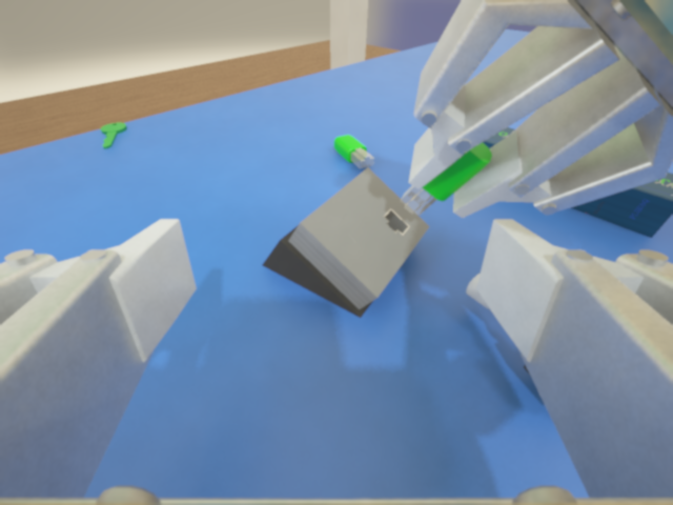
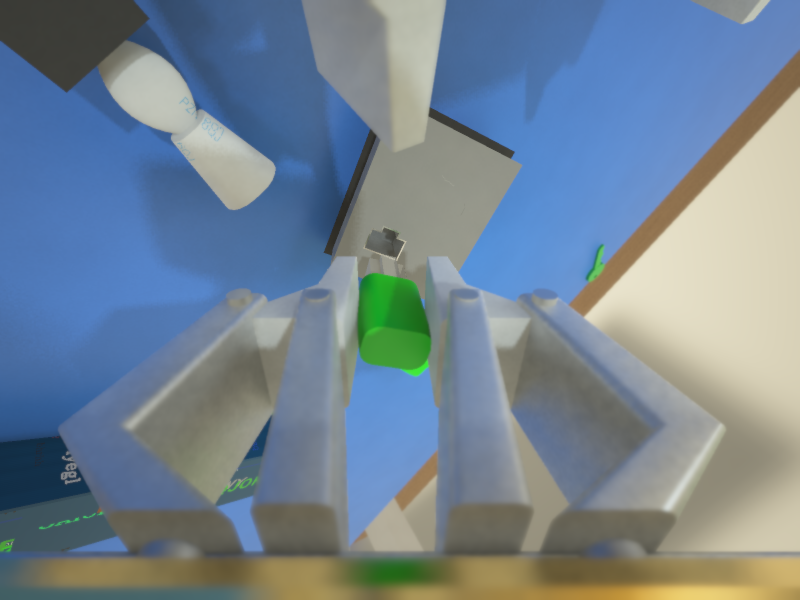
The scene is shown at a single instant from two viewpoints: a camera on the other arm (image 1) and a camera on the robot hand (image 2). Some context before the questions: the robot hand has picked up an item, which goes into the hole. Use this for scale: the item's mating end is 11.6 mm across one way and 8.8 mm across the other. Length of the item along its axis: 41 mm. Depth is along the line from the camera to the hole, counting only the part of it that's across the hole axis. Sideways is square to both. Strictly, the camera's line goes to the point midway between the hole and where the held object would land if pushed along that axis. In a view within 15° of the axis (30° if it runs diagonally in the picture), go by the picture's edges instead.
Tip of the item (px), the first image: (411, 204)
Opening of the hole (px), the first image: (396, 221)
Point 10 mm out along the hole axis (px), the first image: (408, 210)
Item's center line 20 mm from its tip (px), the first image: (438, 178)
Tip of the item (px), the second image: (384, 269)
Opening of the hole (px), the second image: (384, 244)
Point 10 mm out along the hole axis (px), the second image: (386, 256)
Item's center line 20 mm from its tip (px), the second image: (388, 301)
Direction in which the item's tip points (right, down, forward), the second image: [-0.09, -0.51, 0.85]
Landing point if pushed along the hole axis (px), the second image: (382, 257)
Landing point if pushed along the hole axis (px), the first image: (399, 215)

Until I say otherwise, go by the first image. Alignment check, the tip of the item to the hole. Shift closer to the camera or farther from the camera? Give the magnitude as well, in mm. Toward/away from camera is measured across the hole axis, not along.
4.7 mm closer

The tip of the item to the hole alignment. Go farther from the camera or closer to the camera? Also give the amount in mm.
4.7 mm closer

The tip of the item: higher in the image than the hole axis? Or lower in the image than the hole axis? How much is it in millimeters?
1.3 mm higher

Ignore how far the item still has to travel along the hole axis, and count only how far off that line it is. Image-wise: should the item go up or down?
Down

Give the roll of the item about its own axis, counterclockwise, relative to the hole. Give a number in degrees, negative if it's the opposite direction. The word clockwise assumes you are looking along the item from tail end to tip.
9

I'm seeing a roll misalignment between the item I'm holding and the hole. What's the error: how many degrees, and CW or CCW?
9° CCW

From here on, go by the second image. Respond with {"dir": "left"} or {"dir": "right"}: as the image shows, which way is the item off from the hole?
{"dir": "left"}

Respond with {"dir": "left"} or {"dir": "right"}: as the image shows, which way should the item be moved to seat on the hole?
{"dir": "right"}
